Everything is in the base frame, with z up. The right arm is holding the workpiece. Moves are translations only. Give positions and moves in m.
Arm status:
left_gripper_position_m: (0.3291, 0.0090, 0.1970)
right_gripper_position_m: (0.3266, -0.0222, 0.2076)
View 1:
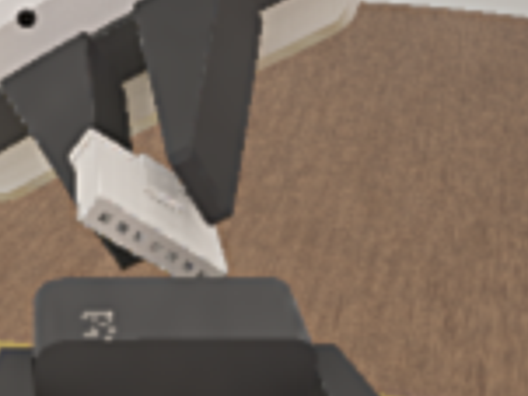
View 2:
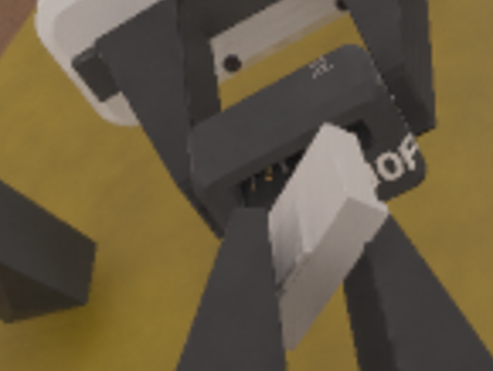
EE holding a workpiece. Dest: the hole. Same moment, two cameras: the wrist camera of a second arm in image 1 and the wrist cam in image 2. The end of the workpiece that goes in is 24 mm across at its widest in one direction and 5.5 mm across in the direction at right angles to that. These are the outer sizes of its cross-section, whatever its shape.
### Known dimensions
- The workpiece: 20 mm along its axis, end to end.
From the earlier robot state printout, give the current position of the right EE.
(0.3266, -0.0222, 0.2076)
